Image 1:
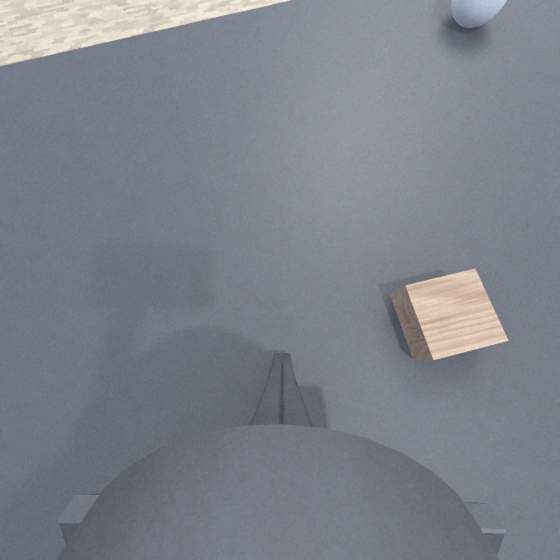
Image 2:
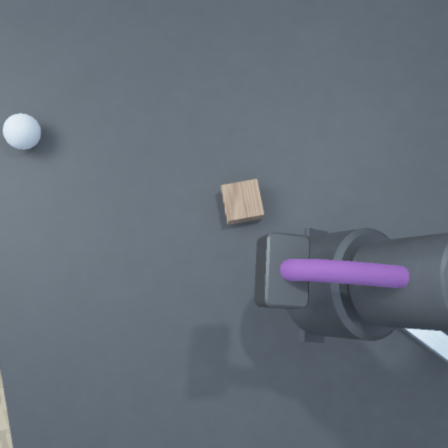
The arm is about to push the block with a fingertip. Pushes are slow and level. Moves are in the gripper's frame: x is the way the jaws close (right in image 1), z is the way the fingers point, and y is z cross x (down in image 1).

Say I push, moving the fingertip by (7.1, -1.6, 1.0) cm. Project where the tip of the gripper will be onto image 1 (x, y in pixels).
(417, 322)

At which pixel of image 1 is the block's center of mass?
(443, 315)

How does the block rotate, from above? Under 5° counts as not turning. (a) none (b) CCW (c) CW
a

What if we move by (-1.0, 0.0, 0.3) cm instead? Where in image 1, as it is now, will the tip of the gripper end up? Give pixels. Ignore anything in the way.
(262, 352)
